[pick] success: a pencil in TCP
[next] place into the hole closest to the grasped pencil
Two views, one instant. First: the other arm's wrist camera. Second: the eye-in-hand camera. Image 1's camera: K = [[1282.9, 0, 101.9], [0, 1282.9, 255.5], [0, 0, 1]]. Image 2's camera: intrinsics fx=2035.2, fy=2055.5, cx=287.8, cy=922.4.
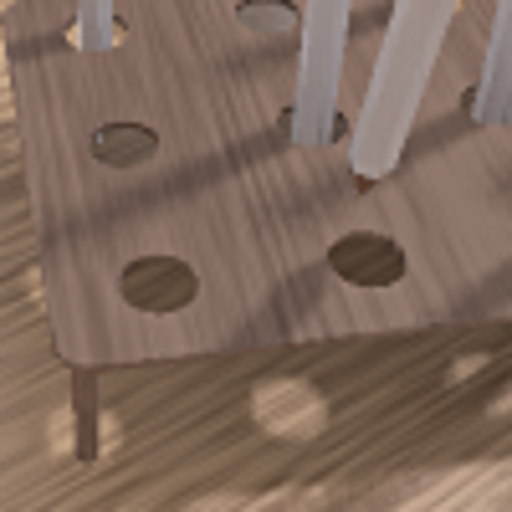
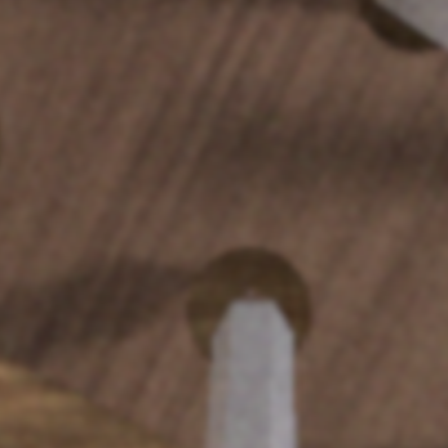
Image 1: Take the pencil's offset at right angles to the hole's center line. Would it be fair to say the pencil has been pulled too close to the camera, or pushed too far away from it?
pushed

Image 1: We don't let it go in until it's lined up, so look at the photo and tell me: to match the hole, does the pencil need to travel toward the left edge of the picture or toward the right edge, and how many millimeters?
Toward the right edge, 3.7 mm

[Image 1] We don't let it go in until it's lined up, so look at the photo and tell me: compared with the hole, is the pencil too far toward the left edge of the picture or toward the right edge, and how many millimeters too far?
Toward the left edge, 3.7 mm

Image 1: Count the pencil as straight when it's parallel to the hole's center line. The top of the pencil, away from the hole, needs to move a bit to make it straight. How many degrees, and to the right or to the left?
5.6° to the left

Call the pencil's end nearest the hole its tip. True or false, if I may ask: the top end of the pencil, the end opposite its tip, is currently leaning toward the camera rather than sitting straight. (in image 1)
True

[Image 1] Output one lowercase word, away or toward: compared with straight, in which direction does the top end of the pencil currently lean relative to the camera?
toward
